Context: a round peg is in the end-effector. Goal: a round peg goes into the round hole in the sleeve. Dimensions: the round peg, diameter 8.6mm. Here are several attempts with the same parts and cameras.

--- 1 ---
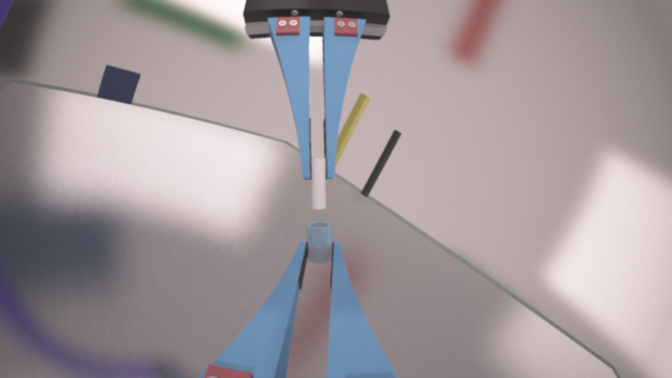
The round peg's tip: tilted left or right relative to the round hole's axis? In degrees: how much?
0°
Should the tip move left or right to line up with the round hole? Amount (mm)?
0.0 mm
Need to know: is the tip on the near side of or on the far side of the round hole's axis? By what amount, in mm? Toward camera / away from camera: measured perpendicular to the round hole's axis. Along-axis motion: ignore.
0.0 mm
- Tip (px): [319, 207]
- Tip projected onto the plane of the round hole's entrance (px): [319, 224]
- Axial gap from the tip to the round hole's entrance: 11.4 mm

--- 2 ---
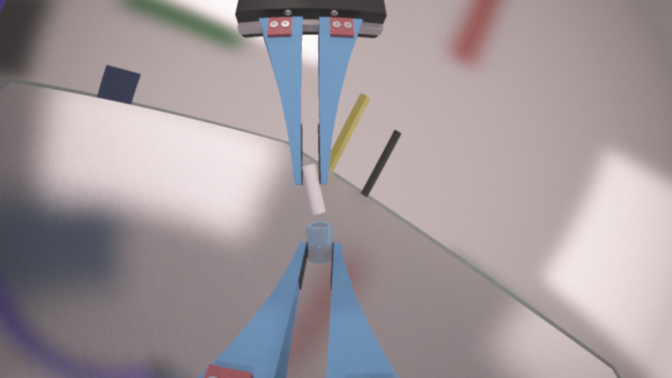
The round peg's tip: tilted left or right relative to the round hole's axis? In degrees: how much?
11° right
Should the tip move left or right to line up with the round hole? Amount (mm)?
0.1 mm right
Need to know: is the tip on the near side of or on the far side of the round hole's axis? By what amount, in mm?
1.6 mm to the far side
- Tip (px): [318, 212]
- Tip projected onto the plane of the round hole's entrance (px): [319, 224]
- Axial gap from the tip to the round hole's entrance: 7.8 mm

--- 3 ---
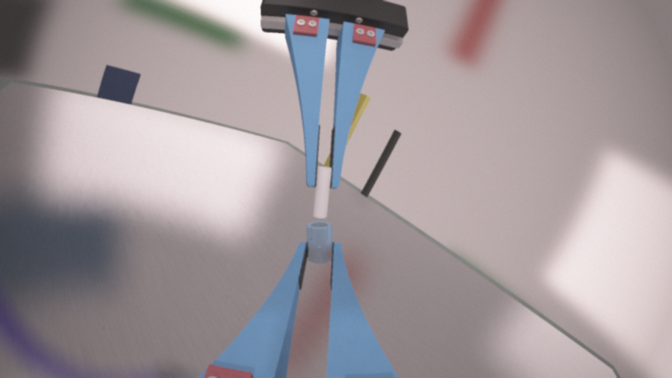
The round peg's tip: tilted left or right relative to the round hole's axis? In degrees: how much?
6° left
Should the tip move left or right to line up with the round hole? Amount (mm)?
0.4 mm left
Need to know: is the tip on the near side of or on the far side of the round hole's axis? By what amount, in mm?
1.3 mm to the near side
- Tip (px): [319, 216]
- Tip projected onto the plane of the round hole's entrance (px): [320, 225]
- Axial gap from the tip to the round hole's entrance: 6.2 mm

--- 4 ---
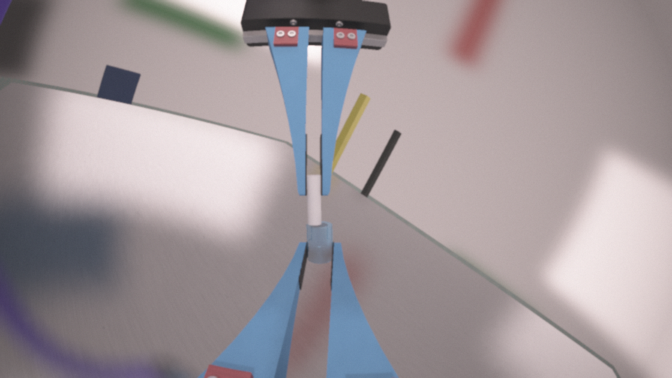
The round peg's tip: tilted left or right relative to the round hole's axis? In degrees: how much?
0°
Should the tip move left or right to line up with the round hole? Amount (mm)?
3.0 mm right
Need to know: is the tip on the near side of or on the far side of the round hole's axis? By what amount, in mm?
0.5 mm to the near side
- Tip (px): [314, 223]
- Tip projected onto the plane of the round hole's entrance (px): [314, 225]
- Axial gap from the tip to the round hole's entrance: 1.0 mm

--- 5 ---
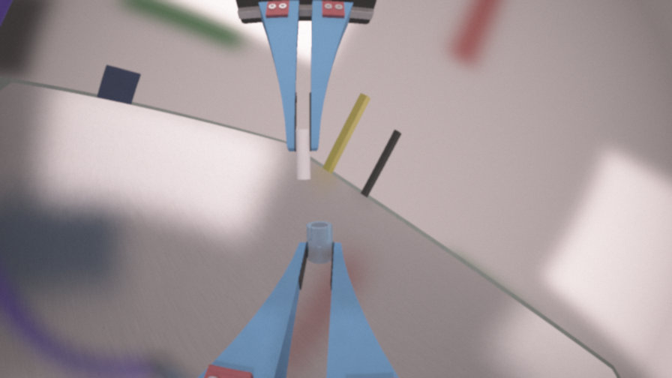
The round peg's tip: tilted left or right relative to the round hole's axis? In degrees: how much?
1° right
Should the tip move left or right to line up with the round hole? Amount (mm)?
9.3 mm right
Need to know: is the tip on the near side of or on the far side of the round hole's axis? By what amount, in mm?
3.9 mm to the far side
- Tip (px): [303, 178]
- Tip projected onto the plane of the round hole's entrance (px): [304, 223]
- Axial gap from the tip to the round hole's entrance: 29.4 mm
